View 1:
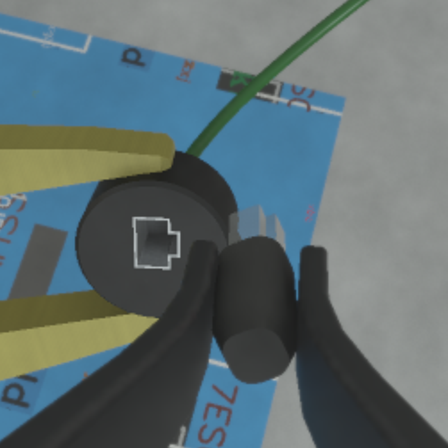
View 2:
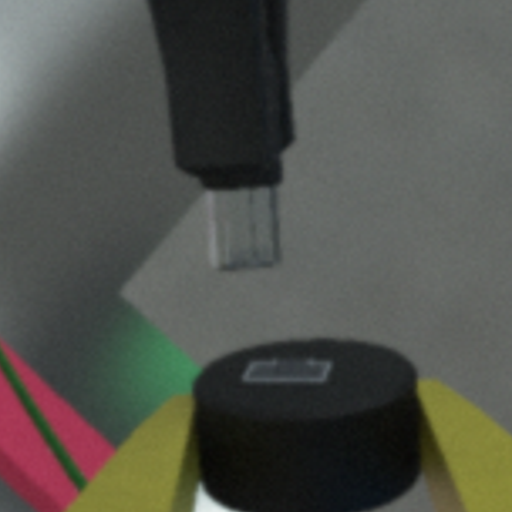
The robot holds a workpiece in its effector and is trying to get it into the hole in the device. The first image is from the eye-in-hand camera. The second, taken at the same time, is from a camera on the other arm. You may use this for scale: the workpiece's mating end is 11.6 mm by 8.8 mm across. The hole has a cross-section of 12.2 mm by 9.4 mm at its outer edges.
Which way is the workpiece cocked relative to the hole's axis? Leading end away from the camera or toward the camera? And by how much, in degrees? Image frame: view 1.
away, 1°

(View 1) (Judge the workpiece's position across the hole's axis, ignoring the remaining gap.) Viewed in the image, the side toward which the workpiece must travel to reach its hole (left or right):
Left

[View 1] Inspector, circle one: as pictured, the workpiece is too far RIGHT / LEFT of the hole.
Right

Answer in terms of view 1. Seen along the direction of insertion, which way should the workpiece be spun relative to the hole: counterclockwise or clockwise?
It should be spun clockwise.

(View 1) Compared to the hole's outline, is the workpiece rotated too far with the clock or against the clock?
against

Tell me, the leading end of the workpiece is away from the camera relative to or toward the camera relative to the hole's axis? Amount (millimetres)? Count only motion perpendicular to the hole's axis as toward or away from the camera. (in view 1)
toward, 16 mm

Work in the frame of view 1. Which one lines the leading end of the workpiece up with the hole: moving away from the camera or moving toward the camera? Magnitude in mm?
away, 16 mm

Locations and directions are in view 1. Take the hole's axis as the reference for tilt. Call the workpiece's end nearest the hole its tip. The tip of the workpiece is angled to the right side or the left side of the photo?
It is angled to the left side.
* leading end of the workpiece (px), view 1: [255, 231]
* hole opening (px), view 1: [152, 243]
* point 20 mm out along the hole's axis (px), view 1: [136, 291]
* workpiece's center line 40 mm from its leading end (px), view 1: [256, 347]
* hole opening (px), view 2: [286, 372]
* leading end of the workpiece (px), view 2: [246, 266]
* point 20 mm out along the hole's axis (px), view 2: [278, 254]
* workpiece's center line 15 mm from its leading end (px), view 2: [241, 185]
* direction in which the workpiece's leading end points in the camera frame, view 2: [0.06, 1.00, -0.01]
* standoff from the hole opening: 12 mm
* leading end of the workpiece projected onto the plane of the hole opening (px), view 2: [250, 327]
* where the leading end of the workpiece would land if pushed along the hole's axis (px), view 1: [258, 204]

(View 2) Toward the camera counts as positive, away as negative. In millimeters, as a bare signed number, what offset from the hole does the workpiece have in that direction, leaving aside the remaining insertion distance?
-26

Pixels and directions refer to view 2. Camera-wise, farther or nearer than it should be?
Farther
